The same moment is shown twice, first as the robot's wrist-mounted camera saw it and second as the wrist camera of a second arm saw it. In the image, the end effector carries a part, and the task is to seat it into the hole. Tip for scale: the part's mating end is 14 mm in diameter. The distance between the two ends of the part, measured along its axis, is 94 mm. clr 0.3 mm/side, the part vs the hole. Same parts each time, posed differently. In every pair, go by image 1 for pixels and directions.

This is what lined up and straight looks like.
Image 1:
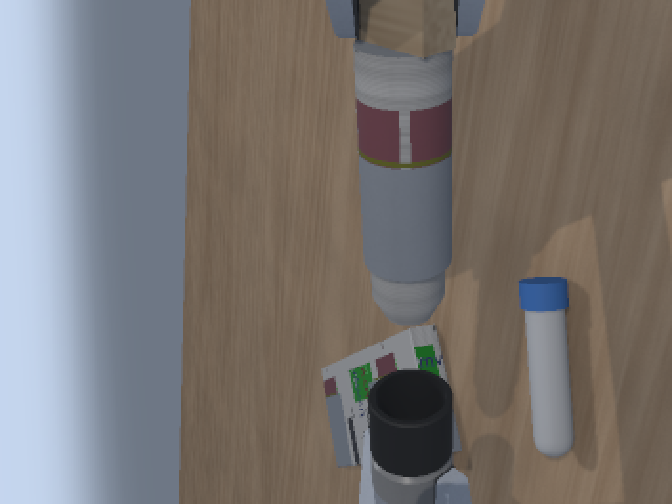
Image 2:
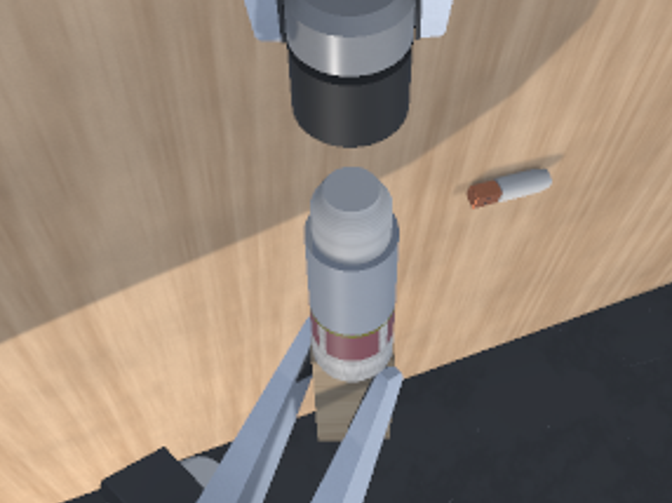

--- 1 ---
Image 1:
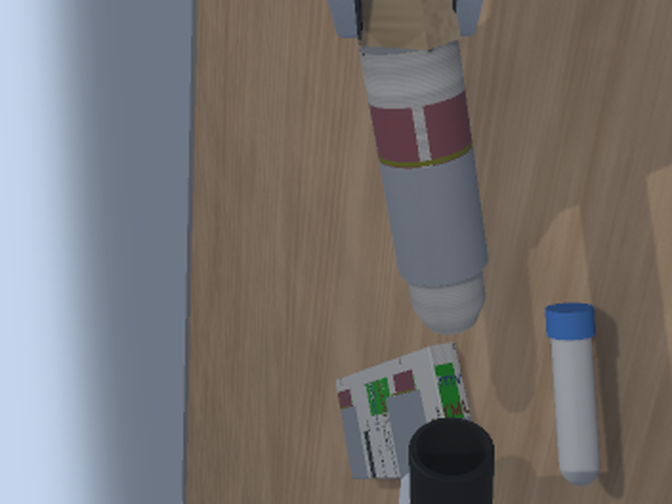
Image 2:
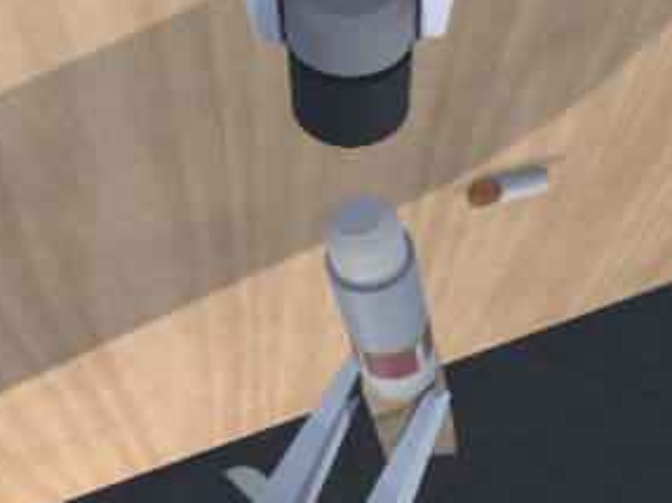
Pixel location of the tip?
(452, 320)
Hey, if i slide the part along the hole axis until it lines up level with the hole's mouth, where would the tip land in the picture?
(451, 440)
